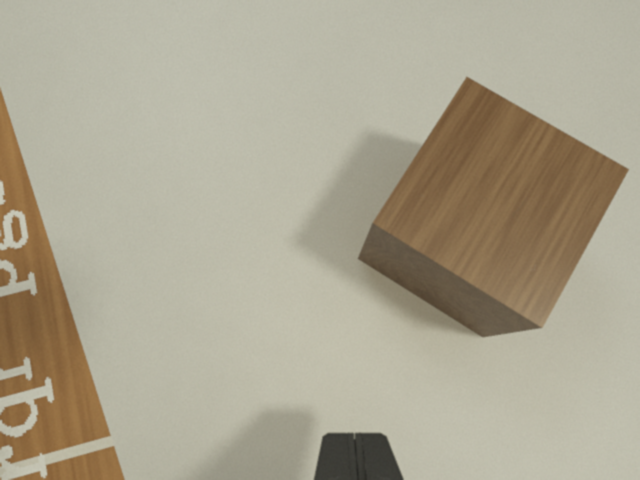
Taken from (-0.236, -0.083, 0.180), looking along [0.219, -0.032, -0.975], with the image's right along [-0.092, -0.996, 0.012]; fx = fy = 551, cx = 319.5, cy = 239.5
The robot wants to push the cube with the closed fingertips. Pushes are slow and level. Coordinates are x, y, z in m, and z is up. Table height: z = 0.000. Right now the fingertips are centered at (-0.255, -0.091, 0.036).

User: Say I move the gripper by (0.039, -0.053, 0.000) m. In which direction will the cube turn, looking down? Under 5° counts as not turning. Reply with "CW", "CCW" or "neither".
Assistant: CCW
